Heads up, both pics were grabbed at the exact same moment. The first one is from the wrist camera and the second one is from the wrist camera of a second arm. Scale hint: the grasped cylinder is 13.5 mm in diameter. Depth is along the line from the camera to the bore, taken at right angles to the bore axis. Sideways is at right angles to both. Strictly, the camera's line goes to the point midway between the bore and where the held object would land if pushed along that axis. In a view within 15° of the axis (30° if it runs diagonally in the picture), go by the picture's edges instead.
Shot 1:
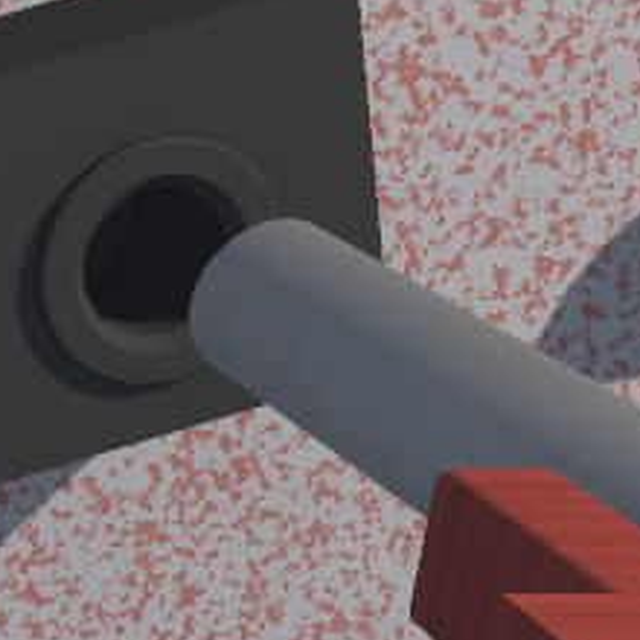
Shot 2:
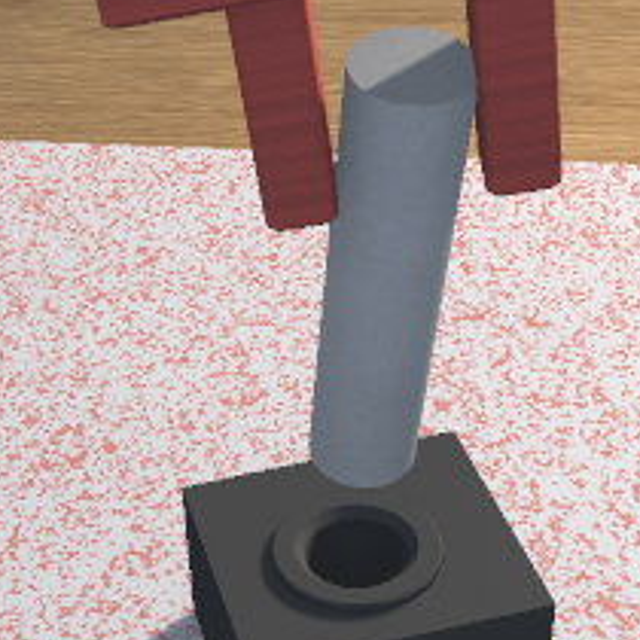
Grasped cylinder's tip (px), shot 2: [361, 447]
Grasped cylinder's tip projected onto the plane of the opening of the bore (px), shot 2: [361, 541]
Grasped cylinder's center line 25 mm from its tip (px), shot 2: [381, 298]
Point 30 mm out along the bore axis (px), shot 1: [353, 353]
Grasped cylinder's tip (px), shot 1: [265, 297]
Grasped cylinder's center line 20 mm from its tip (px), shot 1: [424, 398]
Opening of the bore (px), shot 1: [163, 265]
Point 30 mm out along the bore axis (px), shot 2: [356, 361]
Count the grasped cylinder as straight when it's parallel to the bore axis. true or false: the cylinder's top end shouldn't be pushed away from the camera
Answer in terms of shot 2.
false
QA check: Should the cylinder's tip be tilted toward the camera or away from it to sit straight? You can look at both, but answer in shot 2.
The tip should be tilted 8° toward the camera.
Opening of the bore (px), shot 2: [356, 545]
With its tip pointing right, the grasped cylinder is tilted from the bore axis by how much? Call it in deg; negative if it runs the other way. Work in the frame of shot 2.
-5
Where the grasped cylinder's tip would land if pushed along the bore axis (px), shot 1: [172, 255]
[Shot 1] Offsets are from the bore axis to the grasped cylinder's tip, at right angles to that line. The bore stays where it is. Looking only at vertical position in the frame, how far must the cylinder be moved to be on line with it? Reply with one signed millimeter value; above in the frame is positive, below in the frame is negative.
-1.1 mm
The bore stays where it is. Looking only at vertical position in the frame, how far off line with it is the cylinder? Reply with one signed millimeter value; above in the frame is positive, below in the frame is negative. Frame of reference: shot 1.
+1.1 mm
